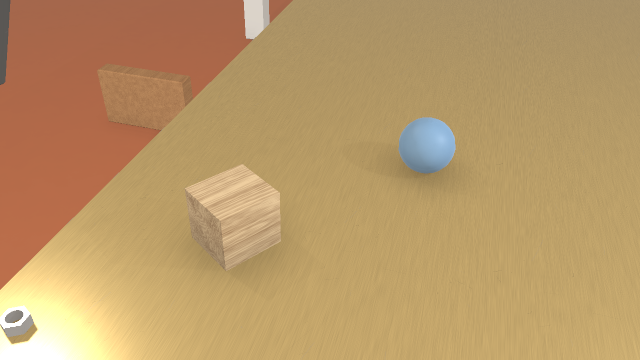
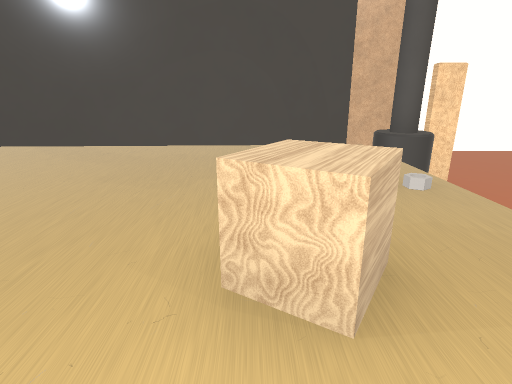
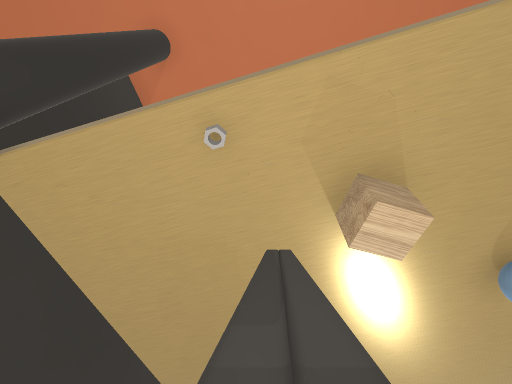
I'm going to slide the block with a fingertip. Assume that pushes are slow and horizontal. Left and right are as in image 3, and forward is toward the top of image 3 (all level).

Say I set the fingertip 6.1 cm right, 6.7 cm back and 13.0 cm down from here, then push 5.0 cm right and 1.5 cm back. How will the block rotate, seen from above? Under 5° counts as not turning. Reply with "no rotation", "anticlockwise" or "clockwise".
no rotation
